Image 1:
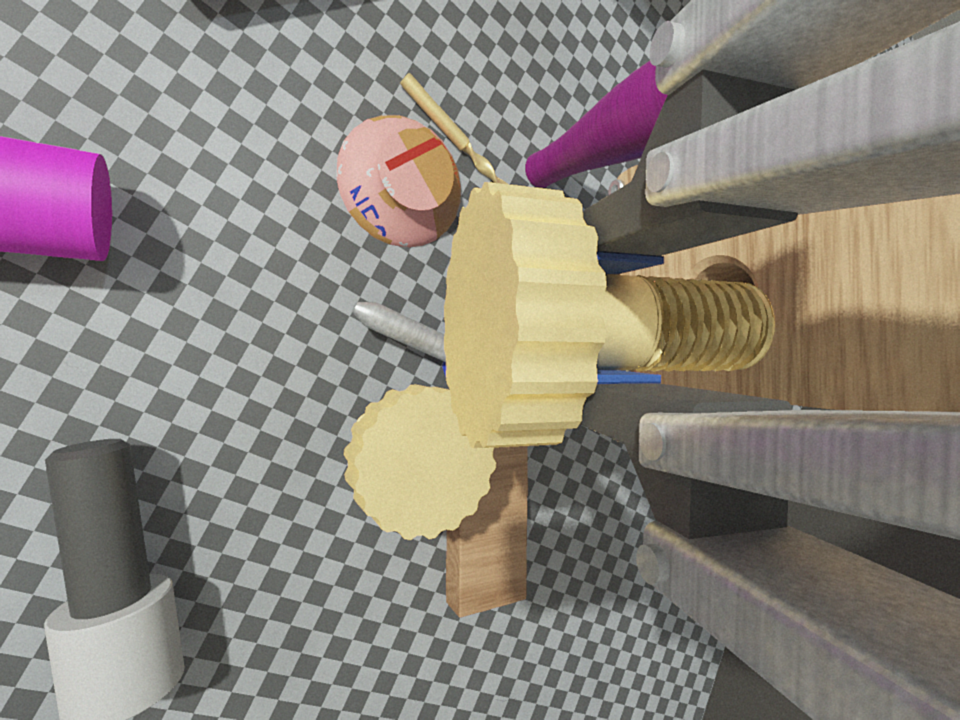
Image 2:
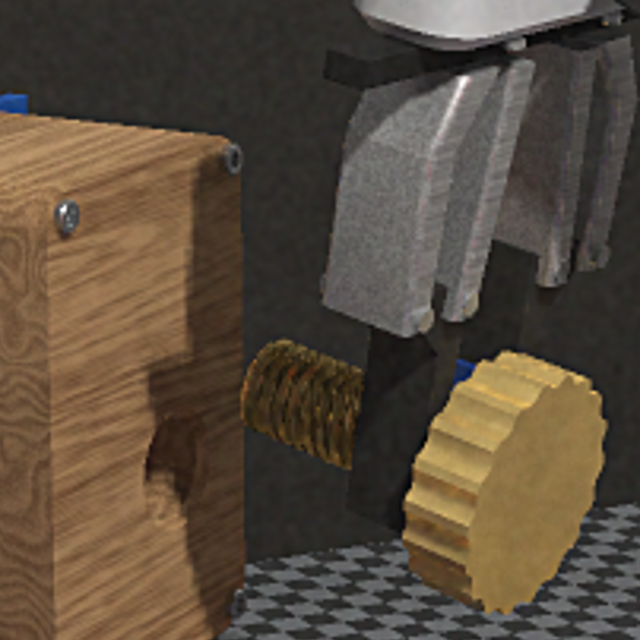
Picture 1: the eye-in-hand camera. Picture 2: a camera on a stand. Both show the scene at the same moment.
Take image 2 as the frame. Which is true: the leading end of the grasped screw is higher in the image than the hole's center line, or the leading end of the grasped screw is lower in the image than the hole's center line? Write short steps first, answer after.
Tip at (267, 383), hole at (177, 469)
Gap along the axis ≈ 17.5 mm
Pushed straight in, it lands at (192, 371)
Its miss has a component of 98.9 px toward the top of the picture
Scale that way ≈ 4.95 px/mm
Offset = 98.9 / 4.95 = 20.0 mm
Answer: higher
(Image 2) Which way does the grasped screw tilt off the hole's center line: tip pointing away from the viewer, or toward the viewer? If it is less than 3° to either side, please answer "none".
none
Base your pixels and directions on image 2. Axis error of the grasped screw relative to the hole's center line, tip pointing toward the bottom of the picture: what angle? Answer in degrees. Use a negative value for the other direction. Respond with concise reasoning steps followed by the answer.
Tip at (267, 383)
50 mm back along its center line: (481, 472)
If it were straight, that would be at (497, 420)
The difference has a component of 54.1 px toward the bottom of the picture
At about 5.27 px/mm, that's 54.1 / 5.27 = 10.3 mm
Its rear end leans asin(10.3 / 50) = 12° that way, so its tip points toward the top of the picture
Answer: -12
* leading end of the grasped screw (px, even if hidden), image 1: (739, 326)
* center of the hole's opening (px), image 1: (715, 302)
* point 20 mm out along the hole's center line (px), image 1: (663, 304)
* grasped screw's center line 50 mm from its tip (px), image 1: (532, 320)
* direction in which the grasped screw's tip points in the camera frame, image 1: [0.95, 0.01, 0.30]
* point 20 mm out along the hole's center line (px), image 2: (263, 484)
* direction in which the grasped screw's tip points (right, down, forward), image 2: [-0.73, -0.28, 0.63]
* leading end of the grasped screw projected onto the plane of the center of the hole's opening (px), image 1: (786, 322)
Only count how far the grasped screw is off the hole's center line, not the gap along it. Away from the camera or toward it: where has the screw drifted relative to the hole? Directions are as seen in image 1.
Toward it
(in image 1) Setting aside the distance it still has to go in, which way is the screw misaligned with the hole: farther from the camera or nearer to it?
Nearer
